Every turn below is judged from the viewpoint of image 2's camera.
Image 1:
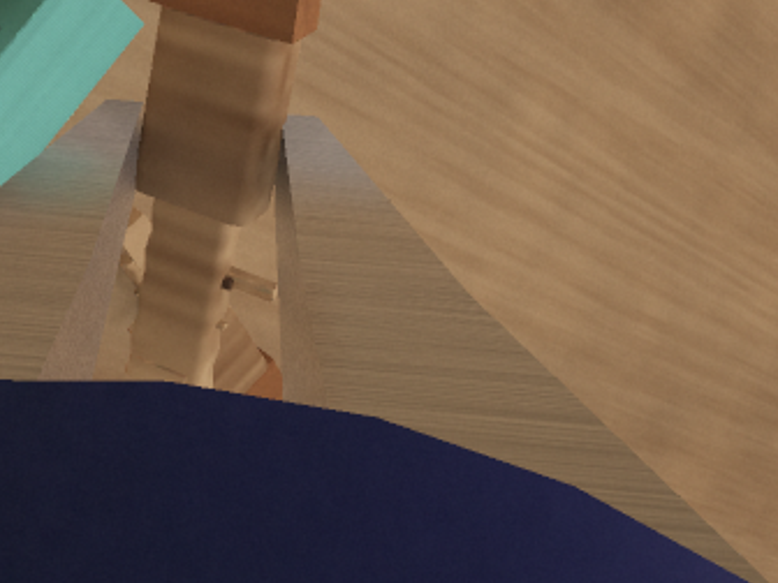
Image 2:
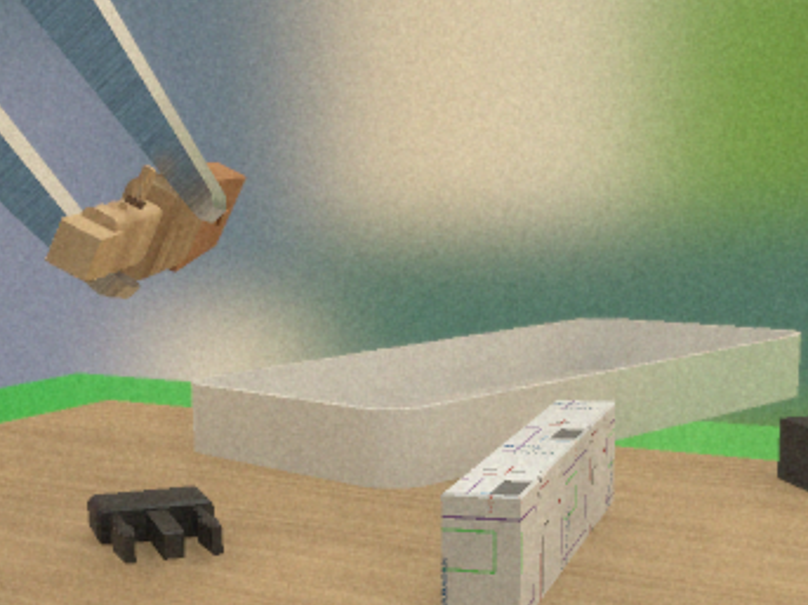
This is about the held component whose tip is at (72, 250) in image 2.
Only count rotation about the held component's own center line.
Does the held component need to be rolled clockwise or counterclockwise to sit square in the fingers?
clockwise

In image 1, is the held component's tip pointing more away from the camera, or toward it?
away

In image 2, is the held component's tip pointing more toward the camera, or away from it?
toward

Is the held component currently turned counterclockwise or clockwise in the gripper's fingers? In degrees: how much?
counterclockwise, 24 degrees
